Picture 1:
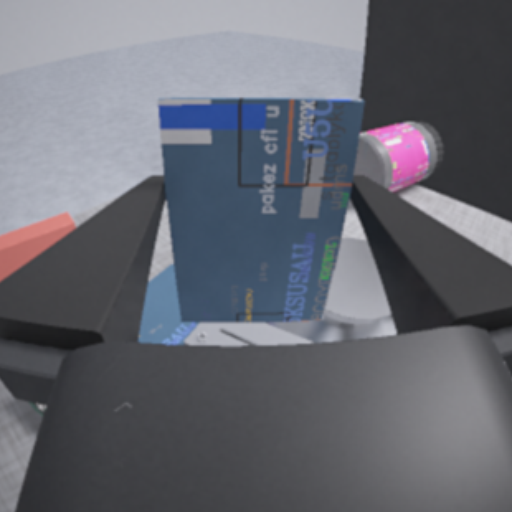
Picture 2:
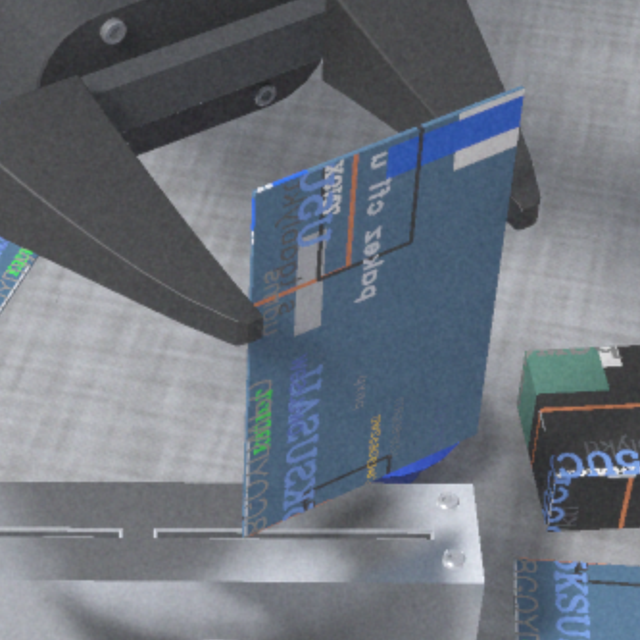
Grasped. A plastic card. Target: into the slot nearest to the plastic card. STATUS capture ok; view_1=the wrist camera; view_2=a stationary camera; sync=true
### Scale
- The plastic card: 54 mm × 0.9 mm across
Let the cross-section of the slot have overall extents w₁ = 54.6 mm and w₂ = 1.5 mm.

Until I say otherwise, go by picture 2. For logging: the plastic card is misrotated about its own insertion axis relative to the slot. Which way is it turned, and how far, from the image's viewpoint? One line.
counterclockwise 31 degrees
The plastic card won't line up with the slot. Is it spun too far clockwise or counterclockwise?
It's spun 31° too far counterclockwise.
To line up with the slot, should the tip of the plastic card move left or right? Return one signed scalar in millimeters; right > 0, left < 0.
-13
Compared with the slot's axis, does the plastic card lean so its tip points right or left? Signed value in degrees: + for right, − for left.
0
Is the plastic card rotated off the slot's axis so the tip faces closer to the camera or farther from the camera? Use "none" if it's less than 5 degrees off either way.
none
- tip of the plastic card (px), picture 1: (252, 322)
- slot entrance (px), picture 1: (279, 355)
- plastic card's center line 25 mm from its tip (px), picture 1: (255, 275)
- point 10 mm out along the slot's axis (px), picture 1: (282, 340)
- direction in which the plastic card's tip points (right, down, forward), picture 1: [0.00, 0.89, 0.46]
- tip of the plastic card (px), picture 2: (361, 484)
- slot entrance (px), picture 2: (293, 533)
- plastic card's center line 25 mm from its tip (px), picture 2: (369, 394)
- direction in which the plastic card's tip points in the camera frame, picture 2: [0.02, 0.70, 0.71]
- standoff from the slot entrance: 14 mm
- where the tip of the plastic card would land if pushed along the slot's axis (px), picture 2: (357, 533)
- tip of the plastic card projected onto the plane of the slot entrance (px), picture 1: (251, 343)
